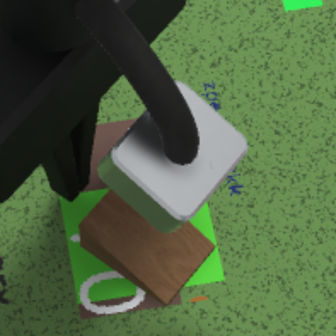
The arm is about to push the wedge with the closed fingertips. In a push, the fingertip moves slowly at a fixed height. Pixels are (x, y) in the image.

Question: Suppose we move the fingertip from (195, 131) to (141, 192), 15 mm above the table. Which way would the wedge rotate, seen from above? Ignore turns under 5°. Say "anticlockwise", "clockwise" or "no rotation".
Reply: anticlockwise
